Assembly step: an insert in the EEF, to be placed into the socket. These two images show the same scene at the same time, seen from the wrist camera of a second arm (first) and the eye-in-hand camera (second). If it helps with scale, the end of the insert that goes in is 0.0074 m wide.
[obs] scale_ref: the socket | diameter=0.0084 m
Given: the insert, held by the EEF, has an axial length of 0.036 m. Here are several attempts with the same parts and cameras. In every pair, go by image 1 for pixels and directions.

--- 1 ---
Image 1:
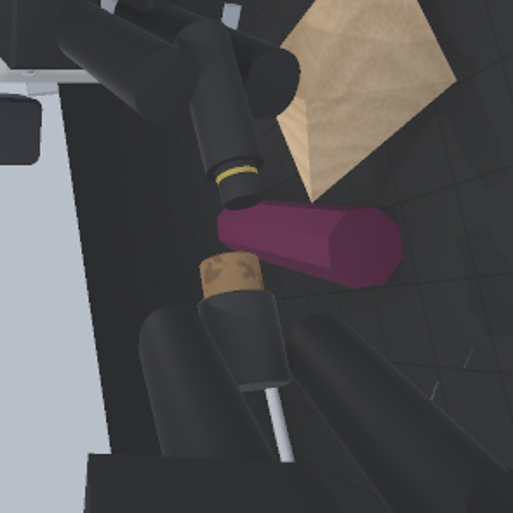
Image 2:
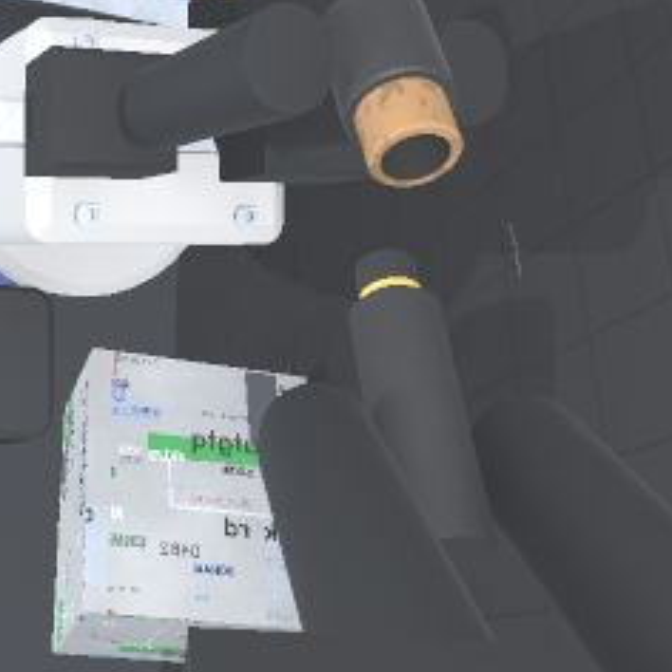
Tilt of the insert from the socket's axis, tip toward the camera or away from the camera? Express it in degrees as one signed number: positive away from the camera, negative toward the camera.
+2
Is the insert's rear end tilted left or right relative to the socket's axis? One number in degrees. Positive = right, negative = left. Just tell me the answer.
-3
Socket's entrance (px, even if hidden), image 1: (228, 260)
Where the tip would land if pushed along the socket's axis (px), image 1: (250, 237)

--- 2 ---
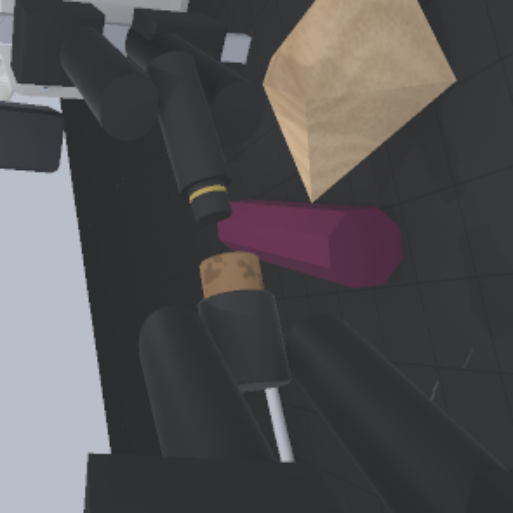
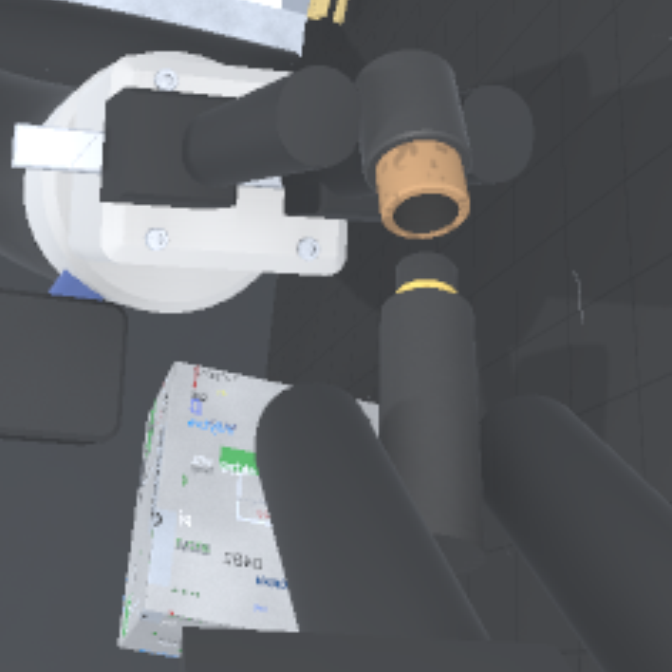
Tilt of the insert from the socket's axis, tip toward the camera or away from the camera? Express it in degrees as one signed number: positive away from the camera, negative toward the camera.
+3
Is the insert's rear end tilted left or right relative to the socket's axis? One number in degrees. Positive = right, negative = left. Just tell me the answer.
-6
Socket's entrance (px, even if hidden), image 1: (228, 260)
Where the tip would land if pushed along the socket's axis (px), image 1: (222, 260)

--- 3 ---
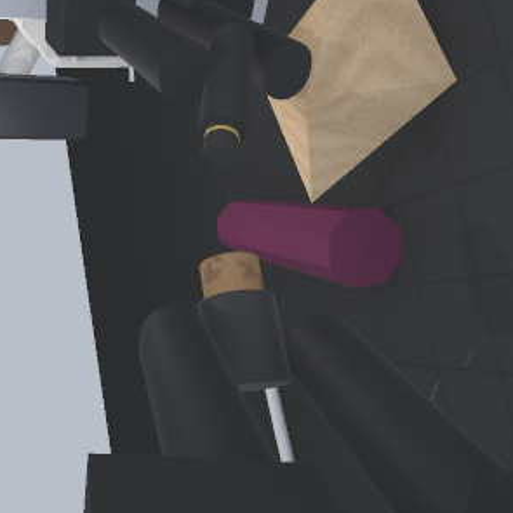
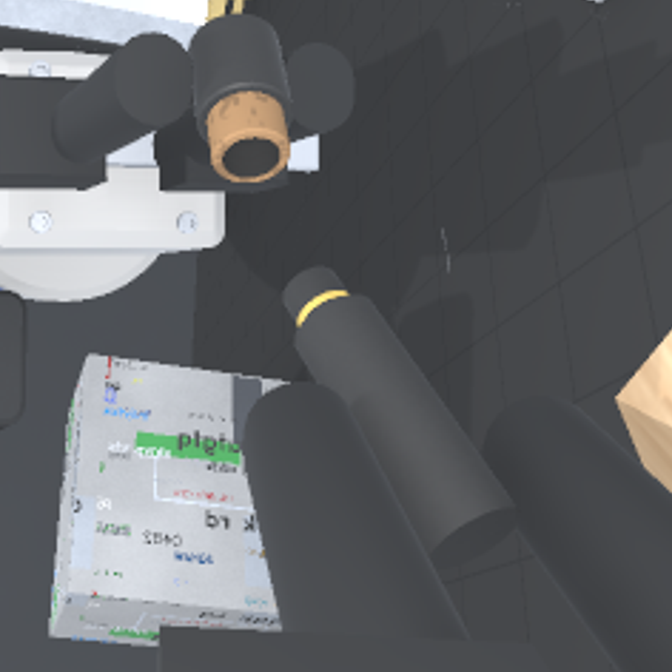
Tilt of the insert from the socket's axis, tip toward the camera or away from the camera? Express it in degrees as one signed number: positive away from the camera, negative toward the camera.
-14
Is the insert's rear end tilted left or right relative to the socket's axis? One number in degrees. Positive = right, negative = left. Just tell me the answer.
+13
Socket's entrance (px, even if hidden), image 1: (228, 260)
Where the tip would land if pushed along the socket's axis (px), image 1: (239, 265)

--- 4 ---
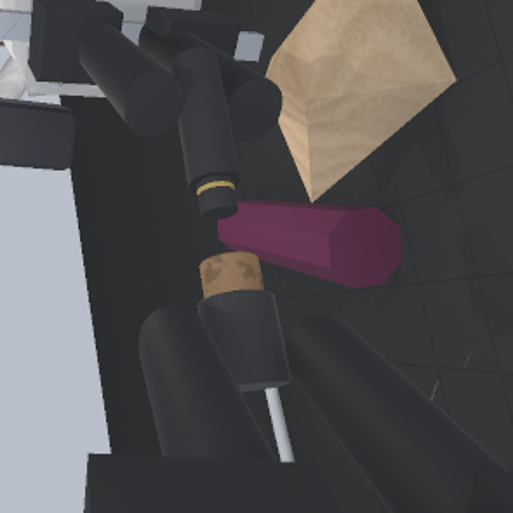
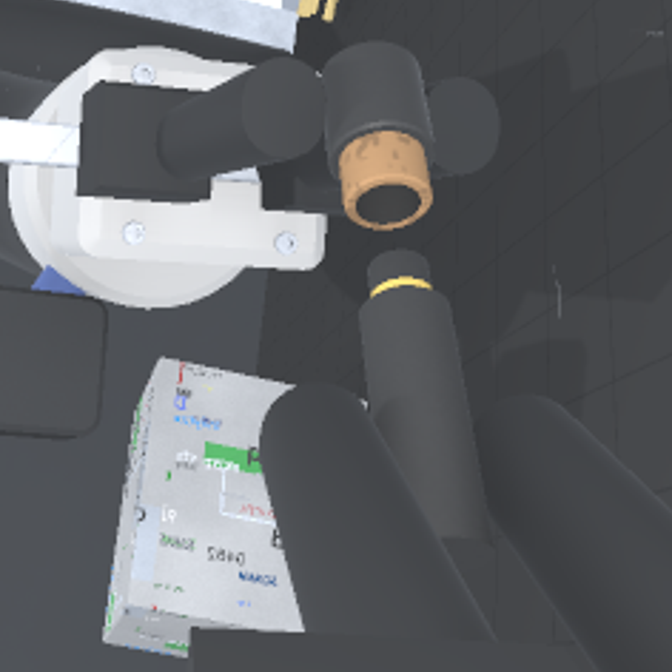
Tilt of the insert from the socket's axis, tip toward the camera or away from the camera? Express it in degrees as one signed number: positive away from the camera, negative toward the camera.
0
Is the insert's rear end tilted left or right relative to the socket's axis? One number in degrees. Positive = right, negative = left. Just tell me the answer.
0
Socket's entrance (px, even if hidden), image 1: (228, 260)
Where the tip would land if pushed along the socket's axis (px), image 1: (228, 260)
